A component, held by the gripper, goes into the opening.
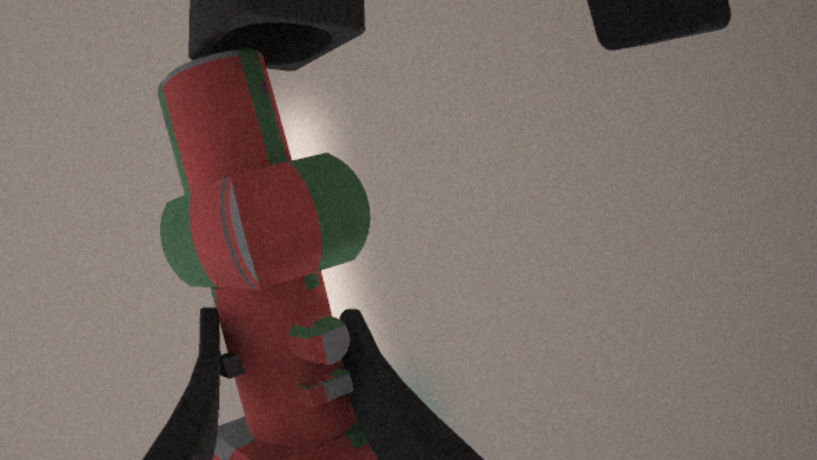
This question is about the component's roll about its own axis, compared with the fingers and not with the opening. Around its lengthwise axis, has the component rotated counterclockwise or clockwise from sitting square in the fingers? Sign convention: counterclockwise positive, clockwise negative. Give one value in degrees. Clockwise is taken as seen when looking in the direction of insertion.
-18
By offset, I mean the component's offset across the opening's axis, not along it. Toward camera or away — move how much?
5.5 mm toward the camera.
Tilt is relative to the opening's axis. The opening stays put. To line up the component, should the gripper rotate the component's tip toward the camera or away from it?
Rotate the tip 3° away from the camera.
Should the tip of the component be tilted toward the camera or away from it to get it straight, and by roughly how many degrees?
Away from the camera, 3°
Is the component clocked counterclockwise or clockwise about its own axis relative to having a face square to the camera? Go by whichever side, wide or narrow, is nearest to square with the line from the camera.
Clockwise
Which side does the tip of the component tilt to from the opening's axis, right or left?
Left
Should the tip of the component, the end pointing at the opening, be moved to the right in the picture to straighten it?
Yes
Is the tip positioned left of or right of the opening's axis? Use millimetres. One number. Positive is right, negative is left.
-10.6
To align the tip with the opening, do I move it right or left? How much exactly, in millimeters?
10.6 mm right
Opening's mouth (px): (271, 46)
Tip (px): (207, 70)
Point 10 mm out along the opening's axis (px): (270, 104)
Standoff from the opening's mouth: 2.9 mm
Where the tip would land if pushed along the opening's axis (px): (207, 54)
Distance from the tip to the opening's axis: 12.0 mm
